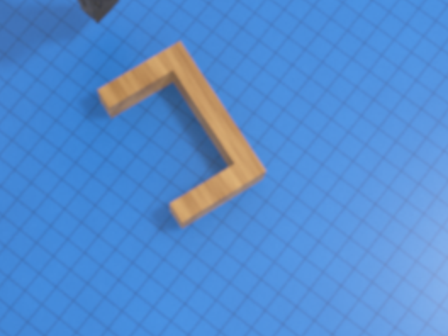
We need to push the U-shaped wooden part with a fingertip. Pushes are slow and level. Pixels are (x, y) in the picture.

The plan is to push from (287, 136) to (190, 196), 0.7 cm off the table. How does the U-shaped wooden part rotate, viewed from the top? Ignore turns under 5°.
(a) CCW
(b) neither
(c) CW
c
